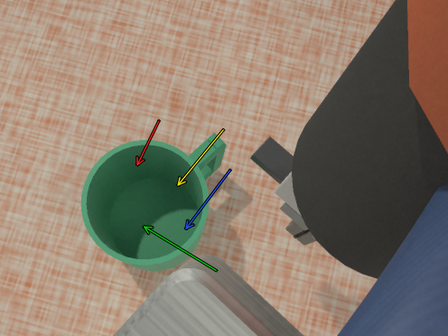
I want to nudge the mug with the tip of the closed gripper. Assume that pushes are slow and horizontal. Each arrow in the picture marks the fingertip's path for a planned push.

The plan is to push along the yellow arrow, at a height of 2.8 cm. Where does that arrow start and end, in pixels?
From (223, 129) to (178, 185)

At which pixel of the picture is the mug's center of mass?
(157, 209)

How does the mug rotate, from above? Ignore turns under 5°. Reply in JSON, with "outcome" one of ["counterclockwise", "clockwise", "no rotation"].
{"outcome": "no rotation"}
